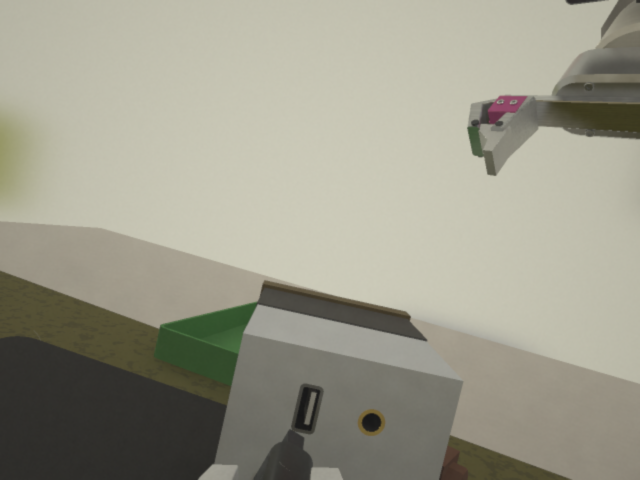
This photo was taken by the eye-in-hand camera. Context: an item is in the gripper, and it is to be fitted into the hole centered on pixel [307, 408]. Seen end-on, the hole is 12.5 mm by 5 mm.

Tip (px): (285, 453)
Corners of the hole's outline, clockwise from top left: (303, 386), (320, 389), (311, 431), (294, 427)
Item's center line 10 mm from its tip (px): (281, 473)
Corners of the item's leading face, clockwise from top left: (289, 428), (305, 437), (280, 477), (265, 468)
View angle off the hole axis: 23 degrees
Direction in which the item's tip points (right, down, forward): [0.03, -0.02, 1.00]
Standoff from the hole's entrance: 17.7 mm
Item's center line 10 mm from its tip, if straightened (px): (283, 475)
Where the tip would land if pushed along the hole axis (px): (287, 421)
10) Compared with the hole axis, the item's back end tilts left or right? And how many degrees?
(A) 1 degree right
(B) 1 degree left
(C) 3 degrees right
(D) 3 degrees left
D
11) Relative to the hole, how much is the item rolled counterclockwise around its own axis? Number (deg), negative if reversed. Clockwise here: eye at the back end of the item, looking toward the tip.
-18
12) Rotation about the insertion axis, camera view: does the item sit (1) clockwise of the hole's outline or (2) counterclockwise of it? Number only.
1
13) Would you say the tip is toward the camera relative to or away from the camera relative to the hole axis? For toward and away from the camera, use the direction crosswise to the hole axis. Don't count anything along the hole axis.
Away
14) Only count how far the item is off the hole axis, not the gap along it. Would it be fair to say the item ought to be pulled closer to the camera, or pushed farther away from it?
pulled
